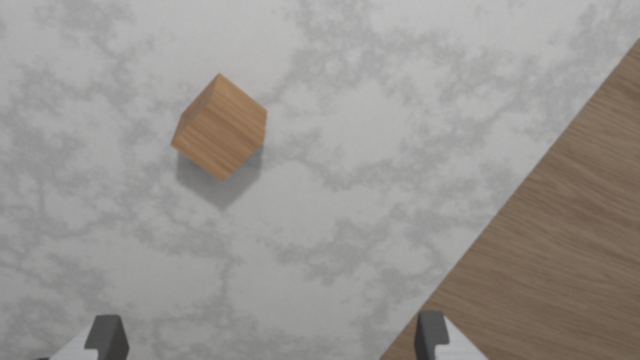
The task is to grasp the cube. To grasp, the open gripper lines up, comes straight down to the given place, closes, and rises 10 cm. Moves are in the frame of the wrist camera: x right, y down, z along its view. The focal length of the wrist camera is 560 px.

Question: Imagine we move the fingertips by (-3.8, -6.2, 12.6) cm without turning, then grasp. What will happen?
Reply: It's held firmly, and lifts cleanly.

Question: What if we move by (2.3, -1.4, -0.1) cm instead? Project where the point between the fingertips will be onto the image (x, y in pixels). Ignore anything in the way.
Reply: (361, 276)

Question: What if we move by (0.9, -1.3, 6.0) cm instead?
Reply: (310, 250)

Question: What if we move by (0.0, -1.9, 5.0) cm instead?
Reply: (284, 234)
